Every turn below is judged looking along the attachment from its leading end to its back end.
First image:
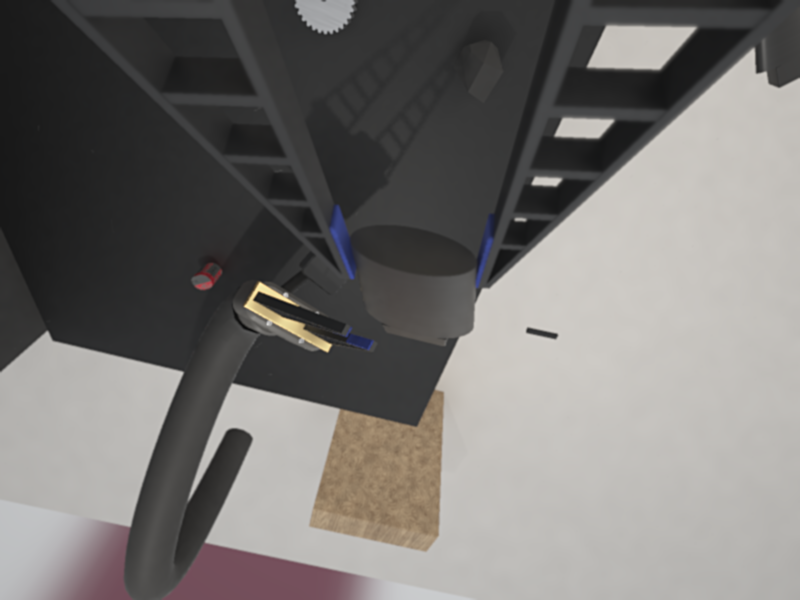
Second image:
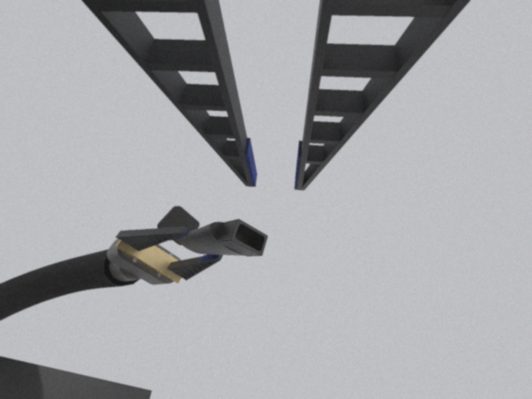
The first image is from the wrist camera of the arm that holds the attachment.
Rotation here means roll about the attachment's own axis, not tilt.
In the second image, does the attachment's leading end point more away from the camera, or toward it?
toward
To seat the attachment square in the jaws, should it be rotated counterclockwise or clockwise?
clockwise
